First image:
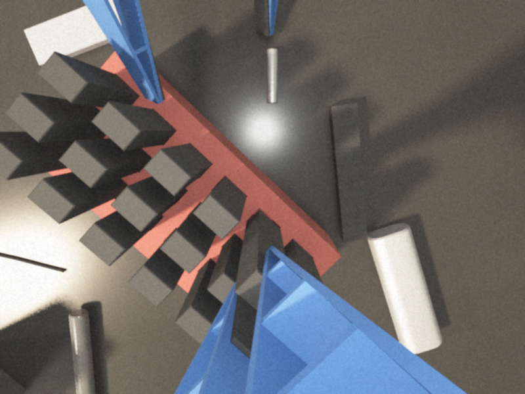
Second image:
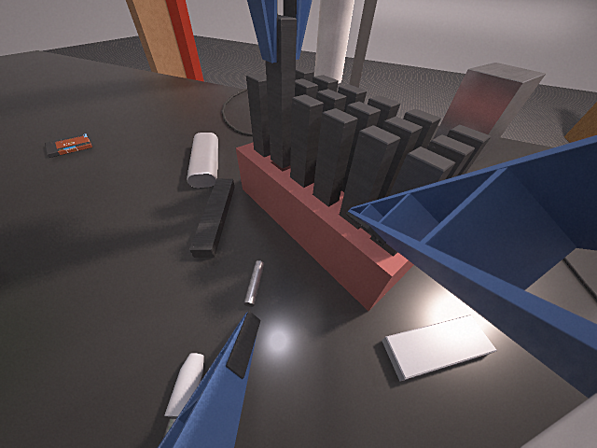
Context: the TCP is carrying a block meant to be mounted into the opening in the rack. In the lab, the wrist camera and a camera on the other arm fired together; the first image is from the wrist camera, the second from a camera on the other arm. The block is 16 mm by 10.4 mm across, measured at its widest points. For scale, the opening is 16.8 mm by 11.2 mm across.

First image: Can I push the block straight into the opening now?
Yes. It's lined up and straight, so push it straight in.

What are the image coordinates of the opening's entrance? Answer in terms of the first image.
(263, 224)

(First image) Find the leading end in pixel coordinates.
(263, 225)

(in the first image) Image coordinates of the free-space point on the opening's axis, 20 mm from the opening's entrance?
(263, 234)

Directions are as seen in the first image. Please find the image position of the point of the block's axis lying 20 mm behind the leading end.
(263, 235)

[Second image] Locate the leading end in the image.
(281, 162)

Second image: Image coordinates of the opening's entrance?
(281, 164)

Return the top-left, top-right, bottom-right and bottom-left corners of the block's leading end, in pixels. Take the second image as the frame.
(271, 160), (280, 156), (292, 164), (282, 168)

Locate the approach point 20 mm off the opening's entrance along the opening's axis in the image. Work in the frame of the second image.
(281, 141)

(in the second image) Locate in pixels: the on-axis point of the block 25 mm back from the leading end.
(281, 132)

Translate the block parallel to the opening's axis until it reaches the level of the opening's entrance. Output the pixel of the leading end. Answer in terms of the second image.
(281, 164)

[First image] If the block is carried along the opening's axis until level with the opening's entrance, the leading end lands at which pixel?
(263, 224)
